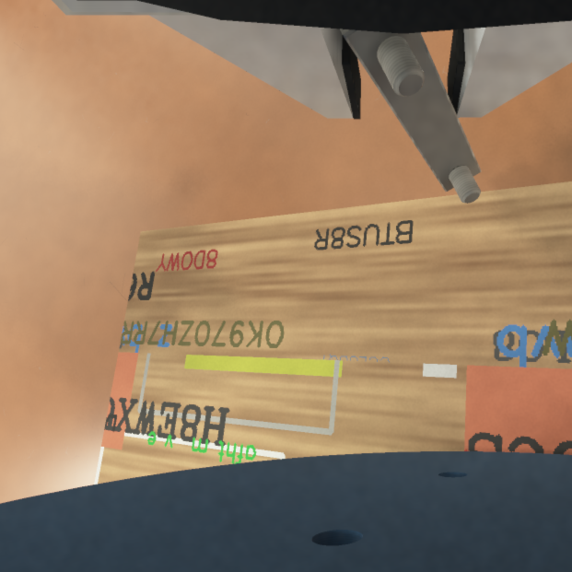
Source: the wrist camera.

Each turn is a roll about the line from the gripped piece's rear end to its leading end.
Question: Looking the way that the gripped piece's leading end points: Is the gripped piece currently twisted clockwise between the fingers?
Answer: Yes
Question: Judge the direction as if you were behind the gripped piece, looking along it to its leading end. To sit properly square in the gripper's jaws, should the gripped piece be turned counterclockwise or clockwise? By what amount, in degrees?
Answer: 22 degrees counterclockwise
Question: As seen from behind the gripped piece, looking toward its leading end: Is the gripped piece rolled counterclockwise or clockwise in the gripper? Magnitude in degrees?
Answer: 22 degrees clockwise
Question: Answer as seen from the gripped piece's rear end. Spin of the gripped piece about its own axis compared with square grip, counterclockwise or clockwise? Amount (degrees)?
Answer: 22 degrees clockwise
